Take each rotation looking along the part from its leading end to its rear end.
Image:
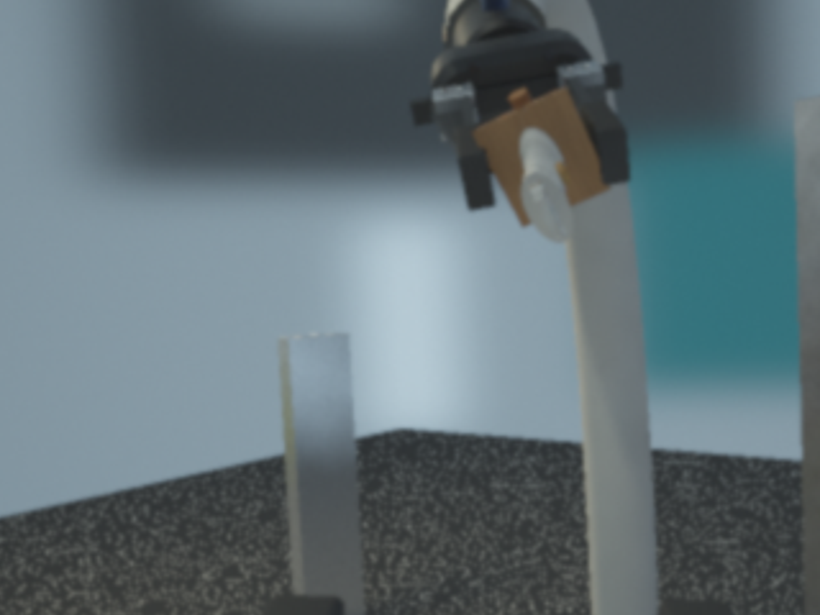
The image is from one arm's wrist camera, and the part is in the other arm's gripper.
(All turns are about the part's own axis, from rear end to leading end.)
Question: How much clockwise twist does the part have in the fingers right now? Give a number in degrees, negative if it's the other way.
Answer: -17
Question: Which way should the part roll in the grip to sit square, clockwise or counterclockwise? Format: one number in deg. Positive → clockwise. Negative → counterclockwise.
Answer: +17
